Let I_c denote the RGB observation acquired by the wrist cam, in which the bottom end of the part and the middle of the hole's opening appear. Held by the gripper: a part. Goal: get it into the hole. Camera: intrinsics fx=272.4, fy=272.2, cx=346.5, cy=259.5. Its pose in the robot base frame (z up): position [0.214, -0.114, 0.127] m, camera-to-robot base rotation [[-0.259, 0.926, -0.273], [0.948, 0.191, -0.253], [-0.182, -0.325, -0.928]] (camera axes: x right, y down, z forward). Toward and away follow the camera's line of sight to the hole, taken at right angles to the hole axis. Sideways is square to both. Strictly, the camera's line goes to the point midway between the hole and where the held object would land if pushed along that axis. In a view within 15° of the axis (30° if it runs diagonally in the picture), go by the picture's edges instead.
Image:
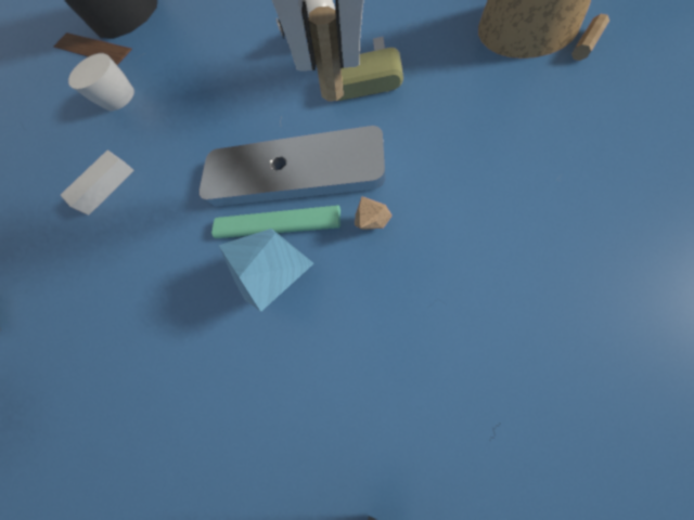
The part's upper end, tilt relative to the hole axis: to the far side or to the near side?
Near side
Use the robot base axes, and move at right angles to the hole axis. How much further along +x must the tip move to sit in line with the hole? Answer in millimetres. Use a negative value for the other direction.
1.7
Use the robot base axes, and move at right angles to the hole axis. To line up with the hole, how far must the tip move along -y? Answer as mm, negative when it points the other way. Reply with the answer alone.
42.9
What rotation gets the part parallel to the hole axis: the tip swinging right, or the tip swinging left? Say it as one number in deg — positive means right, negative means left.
6.2
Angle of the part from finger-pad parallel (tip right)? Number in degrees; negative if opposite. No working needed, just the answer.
0.0
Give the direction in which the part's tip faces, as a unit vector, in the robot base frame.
[0.03, -0.12, -0.99]
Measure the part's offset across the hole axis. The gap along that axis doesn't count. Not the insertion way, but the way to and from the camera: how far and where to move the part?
24.9 mm farther from the camera
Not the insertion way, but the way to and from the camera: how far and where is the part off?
24.9 mm too close to the camera
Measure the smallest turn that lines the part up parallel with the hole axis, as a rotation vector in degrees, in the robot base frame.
[7, 2, 0]
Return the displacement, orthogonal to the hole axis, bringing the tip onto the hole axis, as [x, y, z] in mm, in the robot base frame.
[1.7, -42.9, 0.0]
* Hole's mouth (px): [278, 163]
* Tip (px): [332, 93]
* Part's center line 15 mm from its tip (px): [327, 50]
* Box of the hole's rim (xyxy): [270, 156, 286, 170]
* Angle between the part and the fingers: 0.0°
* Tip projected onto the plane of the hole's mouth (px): [352, 168]
